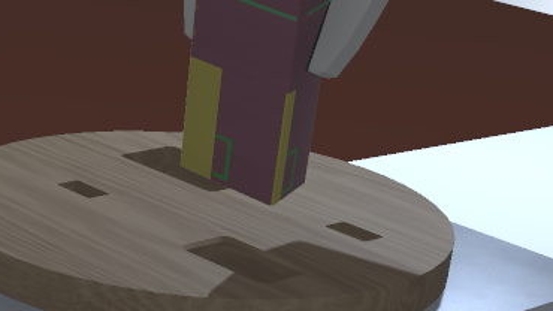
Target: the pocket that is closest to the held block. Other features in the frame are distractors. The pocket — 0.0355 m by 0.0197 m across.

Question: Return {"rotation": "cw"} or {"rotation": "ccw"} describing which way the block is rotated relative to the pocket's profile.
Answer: {"rotation": "ccw"}
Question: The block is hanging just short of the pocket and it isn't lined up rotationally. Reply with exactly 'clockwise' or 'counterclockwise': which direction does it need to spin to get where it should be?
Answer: clockwise
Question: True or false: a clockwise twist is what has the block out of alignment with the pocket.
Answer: False
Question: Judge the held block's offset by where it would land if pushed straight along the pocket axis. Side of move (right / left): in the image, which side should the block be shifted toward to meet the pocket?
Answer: Right
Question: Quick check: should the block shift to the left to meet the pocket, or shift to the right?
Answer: It should shift to the right.
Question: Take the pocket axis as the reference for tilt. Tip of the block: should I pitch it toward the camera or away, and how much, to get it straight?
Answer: Toward, 15°
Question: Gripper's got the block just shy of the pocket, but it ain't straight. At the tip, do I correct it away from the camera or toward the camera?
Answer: Toward
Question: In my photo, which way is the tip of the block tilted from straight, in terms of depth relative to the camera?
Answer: Away from the camera
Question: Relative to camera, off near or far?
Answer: Near
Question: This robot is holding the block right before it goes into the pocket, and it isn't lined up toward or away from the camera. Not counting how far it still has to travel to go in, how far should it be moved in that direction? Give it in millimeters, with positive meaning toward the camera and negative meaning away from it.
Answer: -4 mm
